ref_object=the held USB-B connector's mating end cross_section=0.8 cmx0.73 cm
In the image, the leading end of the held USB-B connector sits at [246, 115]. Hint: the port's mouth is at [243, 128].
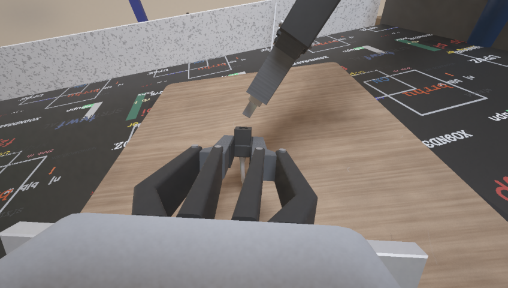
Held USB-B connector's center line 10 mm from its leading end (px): [252, 105]
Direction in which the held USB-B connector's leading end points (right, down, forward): [-0.54, 0.81, 0.25]
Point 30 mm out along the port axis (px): [244, 91]
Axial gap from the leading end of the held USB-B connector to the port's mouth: 10.8 mm
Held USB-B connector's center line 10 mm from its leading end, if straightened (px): [246, 103]
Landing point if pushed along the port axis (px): [245, 128]
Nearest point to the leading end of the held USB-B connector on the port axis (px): [243, 115]

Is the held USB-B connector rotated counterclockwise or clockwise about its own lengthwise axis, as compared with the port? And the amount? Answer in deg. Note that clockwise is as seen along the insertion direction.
Can't tell exactly from this view: probably between 22° clockwise and 27° counterclockwise. I'd look again from closer, or from another side.

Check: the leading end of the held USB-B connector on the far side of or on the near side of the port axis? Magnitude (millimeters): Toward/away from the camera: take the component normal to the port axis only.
Hard to tell from this view: somewhere between 13.0 mm to the near side and 7.0 mm to the far side. I'd look again from closer, or from another side.

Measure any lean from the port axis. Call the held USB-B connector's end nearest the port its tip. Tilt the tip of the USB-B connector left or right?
Right

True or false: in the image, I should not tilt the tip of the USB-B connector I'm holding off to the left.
True
